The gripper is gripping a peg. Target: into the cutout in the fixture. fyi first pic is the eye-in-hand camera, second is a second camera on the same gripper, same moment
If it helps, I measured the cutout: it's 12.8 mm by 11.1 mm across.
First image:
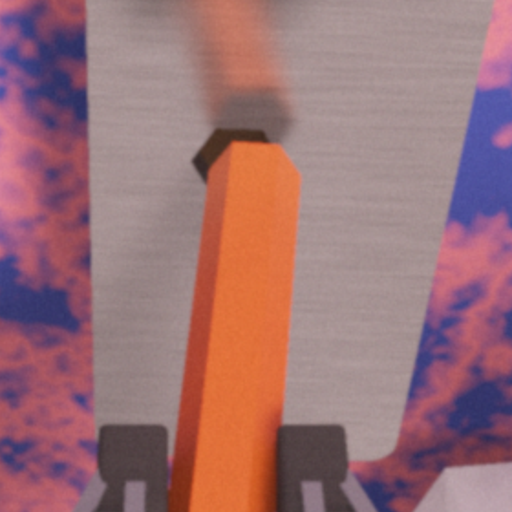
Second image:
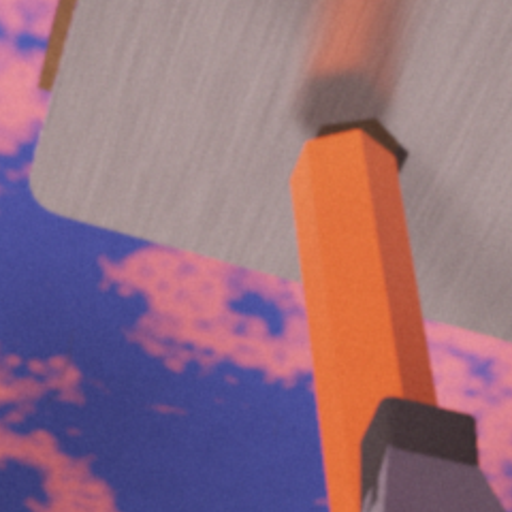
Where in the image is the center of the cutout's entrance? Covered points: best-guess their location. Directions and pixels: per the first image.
(236, 162)
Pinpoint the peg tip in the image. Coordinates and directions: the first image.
(255, 172)
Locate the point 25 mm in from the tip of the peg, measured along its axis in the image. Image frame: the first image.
(240, 318)
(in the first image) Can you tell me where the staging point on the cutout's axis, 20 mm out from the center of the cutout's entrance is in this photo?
(239, 257)
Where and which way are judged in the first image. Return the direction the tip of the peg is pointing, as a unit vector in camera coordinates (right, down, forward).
[0.10, -0.83, 0.55]
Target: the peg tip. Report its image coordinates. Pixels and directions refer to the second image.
(342, 168)
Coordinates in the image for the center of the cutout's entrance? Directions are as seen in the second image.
(356, 160)
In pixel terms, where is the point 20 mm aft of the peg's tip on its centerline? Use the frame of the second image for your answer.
(362, 301)
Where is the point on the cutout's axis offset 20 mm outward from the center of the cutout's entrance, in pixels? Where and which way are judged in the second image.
(356, 271)
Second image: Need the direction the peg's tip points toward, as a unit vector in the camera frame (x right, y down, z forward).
[-0.11, -0.82, 0.56]
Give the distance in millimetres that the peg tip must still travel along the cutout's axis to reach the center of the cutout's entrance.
5.5 mm
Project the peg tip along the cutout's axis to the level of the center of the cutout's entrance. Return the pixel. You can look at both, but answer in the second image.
(342, 139)
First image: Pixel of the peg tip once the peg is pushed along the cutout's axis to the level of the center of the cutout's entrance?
(253, 148)
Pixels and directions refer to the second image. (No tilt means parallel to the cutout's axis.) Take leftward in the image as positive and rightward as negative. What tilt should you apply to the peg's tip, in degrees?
-6°
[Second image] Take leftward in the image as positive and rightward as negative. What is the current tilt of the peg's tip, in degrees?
6°
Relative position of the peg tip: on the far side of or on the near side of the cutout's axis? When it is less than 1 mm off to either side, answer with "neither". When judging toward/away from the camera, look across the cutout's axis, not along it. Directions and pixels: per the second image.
near side
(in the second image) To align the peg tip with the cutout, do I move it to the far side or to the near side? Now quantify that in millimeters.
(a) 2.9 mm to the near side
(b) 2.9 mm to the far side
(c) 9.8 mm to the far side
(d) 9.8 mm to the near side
b
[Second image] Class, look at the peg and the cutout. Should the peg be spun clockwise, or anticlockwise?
clockwise
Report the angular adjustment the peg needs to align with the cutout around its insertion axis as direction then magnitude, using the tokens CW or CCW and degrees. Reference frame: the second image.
CW 2
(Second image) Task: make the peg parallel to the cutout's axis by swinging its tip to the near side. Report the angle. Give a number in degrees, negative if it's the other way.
-8
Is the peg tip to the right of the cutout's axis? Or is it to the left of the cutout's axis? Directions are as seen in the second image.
left
